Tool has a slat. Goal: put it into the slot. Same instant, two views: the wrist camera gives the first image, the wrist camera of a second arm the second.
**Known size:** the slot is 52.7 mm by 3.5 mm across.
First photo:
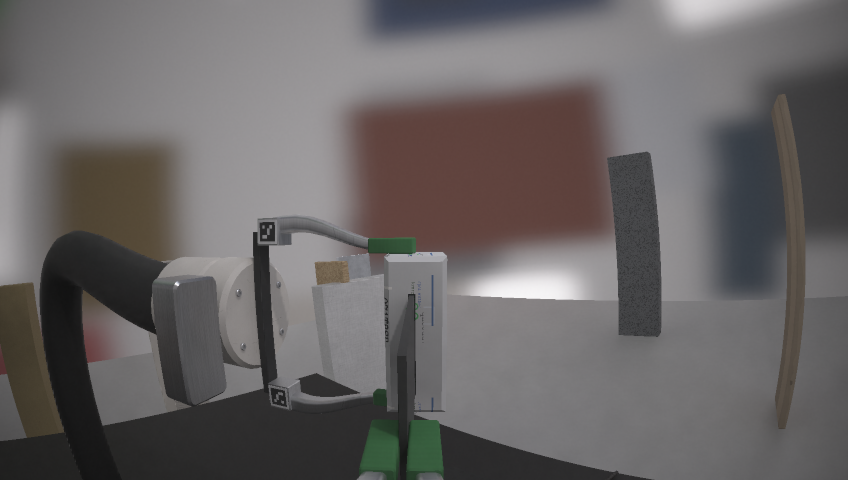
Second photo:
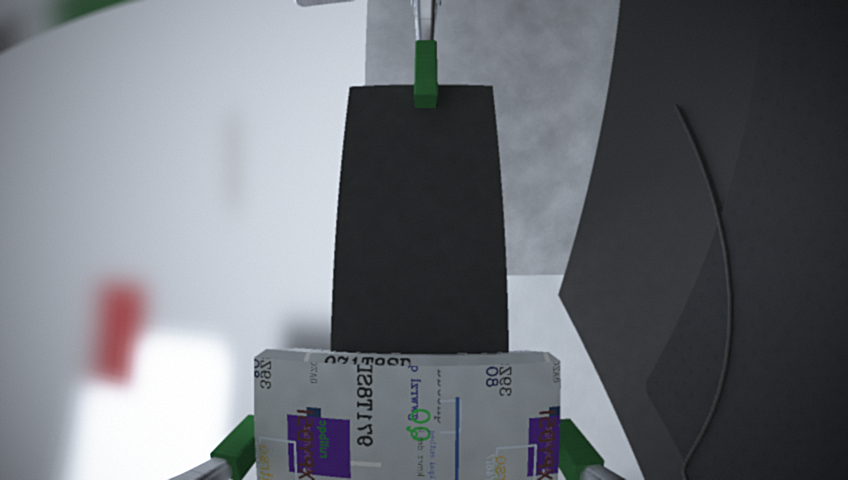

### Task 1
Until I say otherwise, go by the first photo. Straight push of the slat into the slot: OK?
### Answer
Yes. It's lined up and straight, so guide it straight in.

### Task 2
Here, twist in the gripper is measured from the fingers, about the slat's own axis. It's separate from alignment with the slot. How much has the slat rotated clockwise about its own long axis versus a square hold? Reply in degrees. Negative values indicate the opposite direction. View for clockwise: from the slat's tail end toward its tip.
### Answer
0
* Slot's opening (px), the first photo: [412, 346]
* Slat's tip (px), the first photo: [412, 347]
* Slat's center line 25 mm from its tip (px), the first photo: [410, 364]
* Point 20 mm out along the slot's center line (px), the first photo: [410, 359]
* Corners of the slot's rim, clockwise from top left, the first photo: [407, 294], [415, 294], [416, 395], [409, 395]
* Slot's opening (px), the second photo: [419, 354]
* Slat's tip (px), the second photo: [419, 353]
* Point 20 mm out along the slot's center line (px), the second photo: [419, 285]
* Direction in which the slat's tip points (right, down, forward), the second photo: [0.00, 0.97, -0.26]
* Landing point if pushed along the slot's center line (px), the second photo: [419, 354]
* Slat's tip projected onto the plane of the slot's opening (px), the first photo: [412, 346]
